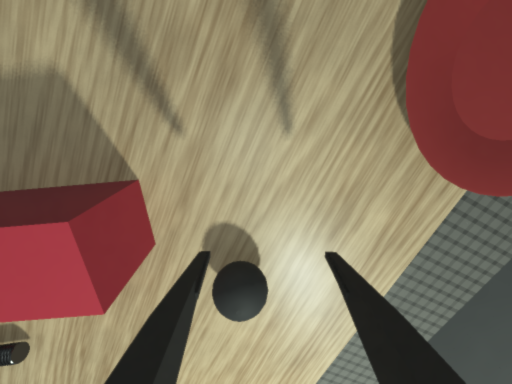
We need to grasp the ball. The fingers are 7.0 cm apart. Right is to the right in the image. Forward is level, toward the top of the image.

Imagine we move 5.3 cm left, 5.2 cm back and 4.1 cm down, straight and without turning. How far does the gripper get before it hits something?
About 7.1 cm
